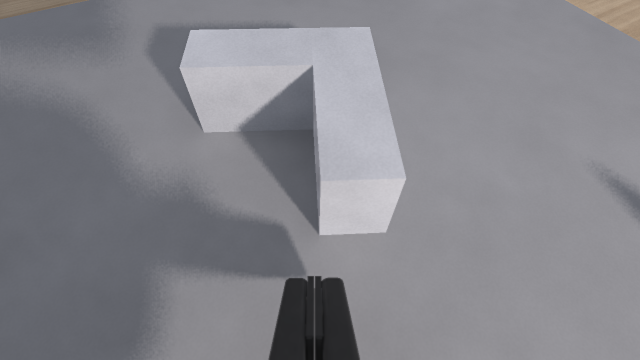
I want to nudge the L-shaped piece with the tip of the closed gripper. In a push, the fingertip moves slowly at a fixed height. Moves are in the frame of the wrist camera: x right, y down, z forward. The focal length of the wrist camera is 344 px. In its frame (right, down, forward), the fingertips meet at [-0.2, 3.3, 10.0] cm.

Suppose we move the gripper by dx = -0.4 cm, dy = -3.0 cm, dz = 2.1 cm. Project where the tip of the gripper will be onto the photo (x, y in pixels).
[305, 186]

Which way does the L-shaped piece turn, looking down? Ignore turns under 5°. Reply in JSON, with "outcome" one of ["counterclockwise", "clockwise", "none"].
{"outcome": "none"}

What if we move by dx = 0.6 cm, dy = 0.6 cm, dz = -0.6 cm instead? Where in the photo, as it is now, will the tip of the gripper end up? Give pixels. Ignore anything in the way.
[336, 321]

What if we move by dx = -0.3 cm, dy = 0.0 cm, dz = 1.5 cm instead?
[305, 277]
